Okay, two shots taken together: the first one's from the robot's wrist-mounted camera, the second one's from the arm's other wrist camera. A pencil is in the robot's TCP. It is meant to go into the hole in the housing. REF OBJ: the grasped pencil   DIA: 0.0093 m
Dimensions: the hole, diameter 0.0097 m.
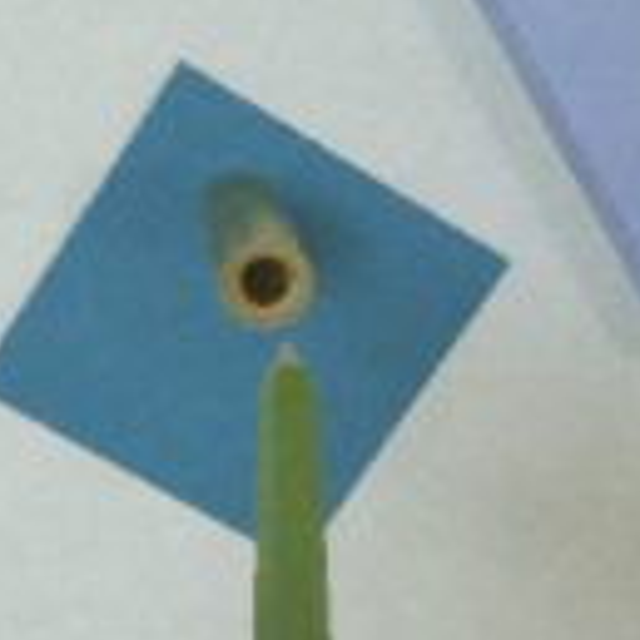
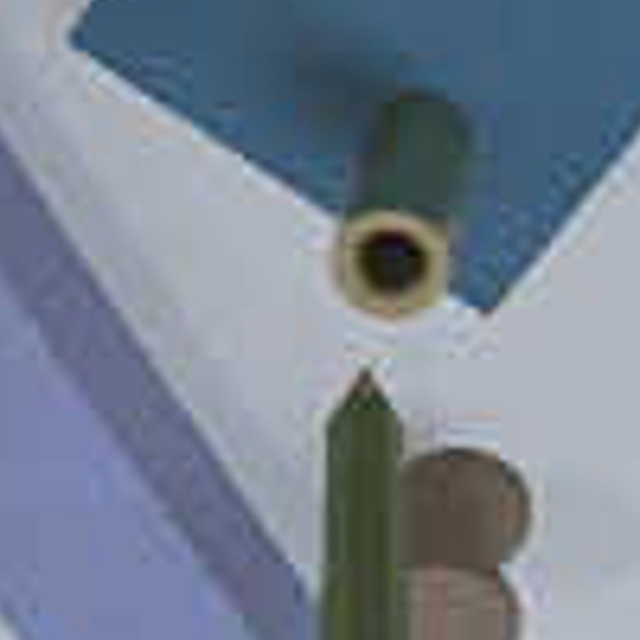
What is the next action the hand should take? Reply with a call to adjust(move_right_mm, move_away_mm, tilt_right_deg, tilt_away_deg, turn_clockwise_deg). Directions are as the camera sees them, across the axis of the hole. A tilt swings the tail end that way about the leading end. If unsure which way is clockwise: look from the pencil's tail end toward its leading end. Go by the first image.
adjust(-0.1, 0.0, 8, -2, 0)
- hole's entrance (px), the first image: (266, 284)
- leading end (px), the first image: (287, 344)
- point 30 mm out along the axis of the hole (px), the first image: (287, 347)
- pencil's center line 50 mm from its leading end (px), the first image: (290, 512)
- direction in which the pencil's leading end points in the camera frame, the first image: [0.06, -0.30, 0.95]
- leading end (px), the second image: (364, 367)
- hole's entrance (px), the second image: (390, 265)
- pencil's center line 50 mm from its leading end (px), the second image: (365, 575)
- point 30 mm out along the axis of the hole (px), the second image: (364, 371)
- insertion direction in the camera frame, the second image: [0.19, -0.36, 0.91]
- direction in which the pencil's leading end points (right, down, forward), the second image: [0.06, -0.30, 0.95]
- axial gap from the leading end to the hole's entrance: 28.9 mm
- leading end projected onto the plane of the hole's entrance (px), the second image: (389, 265)
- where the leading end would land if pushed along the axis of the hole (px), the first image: (266, 284)
